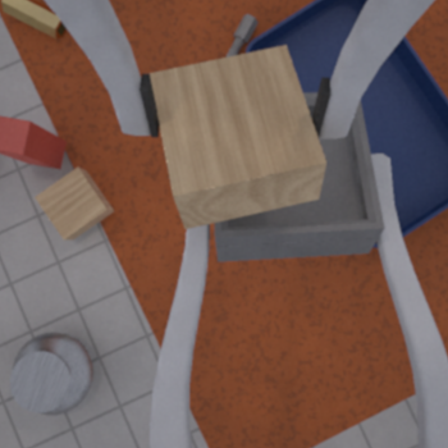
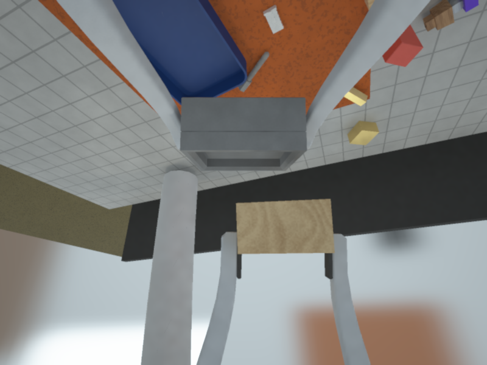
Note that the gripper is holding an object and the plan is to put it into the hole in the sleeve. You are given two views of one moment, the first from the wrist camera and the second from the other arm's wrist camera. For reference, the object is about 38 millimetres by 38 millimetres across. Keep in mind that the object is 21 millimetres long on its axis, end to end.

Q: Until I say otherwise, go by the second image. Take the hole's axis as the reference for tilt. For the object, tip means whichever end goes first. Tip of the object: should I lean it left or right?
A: Right.
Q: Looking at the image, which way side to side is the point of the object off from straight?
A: Left
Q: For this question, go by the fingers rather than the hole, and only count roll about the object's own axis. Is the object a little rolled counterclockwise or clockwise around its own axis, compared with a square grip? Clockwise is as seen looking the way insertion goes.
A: counterclockwise
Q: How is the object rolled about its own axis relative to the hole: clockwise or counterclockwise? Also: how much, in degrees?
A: counterclockwise, 10 deg
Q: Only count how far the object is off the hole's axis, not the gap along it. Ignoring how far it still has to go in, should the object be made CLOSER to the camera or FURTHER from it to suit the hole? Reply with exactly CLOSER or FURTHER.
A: FURTHER
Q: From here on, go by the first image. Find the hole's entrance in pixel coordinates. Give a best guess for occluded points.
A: (291, 159)
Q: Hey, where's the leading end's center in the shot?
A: (237, 156)
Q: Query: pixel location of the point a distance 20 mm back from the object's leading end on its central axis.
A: (233, 117)
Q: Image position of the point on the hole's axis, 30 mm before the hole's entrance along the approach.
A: (300, 106)
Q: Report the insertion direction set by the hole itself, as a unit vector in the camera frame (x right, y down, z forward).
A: [0.00, 0.42, 0.91]
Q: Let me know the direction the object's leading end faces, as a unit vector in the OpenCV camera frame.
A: [0.04, 0.42, 0.90]
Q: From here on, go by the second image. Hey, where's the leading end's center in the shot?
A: (282, 202)
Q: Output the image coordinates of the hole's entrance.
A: (243, 162)
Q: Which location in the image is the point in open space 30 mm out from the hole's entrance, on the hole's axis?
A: (243, 219)
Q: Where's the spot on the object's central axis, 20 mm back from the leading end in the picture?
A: (284, 244)
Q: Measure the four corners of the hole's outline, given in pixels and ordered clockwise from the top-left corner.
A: (191, 152), (295, 152), (280, 169), (206, 169)
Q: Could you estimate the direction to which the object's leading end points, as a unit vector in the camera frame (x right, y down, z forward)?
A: [-0.04, -0.99, 0.11]
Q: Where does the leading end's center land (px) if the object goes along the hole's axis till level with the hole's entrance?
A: (281, 158)
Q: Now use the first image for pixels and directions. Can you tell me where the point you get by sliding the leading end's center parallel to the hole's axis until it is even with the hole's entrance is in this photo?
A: (238, 189)
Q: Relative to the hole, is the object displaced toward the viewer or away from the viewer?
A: Toward the viewer
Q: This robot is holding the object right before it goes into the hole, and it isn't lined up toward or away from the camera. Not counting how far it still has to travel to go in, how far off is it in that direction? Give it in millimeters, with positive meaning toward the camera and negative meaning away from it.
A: +13.2 mm
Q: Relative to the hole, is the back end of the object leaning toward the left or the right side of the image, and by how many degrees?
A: Toward the left side, 2 degrees
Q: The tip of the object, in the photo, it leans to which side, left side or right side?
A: right
